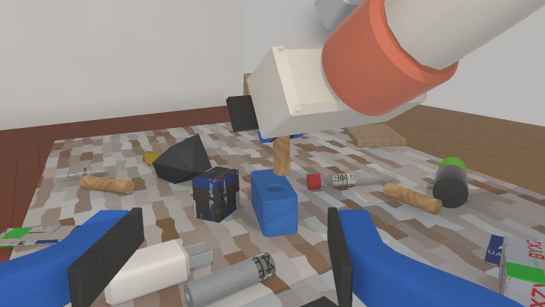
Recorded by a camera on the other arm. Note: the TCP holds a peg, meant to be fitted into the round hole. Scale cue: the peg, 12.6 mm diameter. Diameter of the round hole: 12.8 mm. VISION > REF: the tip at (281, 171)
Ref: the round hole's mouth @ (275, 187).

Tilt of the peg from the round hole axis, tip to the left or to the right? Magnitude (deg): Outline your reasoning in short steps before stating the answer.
Tip at (281, 171)
20 mm back along its center line: (281, 147)
If it were straight, that would be at (281, 146)
The difference has a component of 0.0 px to the right
At about 1.36 px/mm, that's 0.0 / 1.36 = 0.0 mm
Its back end leans asin(0.0 / 20) = 0° that way
Final answer: 0°
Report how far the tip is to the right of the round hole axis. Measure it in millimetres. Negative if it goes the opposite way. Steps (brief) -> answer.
Tip at (281, 171), round hole at (275, 187)
Gap along the axis ≈ 12.0 mm
Pushed straight in, it lands at (281, 186)
Its miss has a component of 6.9 px to the right
Scale that way ≈ 1.32 px/mm
Offset = 6.9 / 1.32 = 5.2 mm
Final answer: 5.2
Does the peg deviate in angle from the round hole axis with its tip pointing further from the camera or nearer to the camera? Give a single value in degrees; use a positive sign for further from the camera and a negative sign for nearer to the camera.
7
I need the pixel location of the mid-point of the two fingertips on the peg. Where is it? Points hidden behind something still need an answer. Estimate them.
(277, 135)
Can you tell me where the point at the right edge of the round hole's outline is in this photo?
(283, 187)
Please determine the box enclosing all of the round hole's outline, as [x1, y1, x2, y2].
[266, 184, 283, 191]
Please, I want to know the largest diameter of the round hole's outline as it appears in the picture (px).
17 px
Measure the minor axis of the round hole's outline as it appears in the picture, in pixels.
7 px
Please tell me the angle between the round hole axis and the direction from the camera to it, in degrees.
67°
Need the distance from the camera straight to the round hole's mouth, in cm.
29.2 cm
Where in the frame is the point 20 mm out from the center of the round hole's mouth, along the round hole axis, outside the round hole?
(274, 162)
